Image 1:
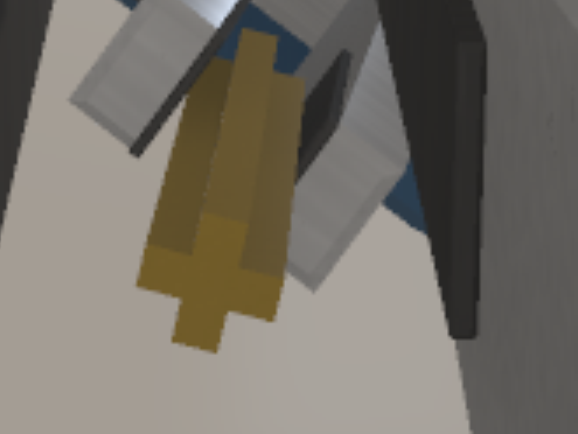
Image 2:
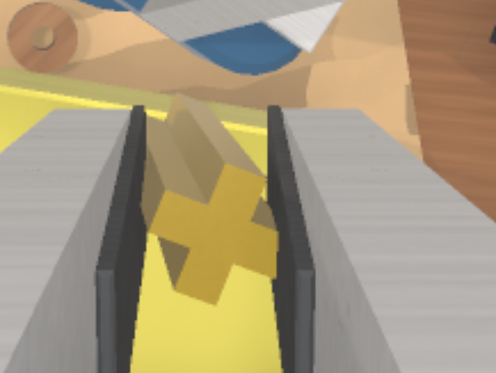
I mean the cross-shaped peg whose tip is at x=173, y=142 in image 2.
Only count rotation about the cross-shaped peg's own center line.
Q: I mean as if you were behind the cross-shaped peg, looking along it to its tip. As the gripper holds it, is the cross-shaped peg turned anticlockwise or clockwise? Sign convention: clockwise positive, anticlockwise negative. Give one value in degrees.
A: 22
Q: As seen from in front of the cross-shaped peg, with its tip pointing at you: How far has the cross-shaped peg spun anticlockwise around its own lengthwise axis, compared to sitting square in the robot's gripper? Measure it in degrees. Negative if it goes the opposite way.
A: 22
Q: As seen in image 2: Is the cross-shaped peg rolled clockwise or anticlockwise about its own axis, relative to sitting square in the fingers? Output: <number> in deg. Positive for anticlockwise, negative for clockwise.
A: -22
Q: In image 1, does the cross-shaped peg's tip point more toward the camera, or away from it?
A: toward
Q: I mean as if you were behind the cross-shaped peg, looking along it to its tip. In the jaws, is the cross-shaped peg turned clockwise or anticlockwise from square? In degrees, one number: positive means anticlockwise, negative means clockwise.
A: -22
